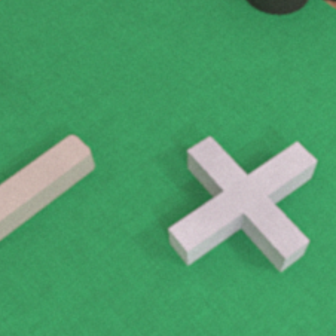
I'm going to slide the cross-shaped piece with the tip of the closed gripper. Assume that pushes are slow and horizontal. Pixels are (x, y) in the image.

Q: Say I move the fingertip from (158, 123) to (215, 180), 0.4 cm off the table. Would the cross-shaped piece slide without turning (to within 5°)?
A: Yes
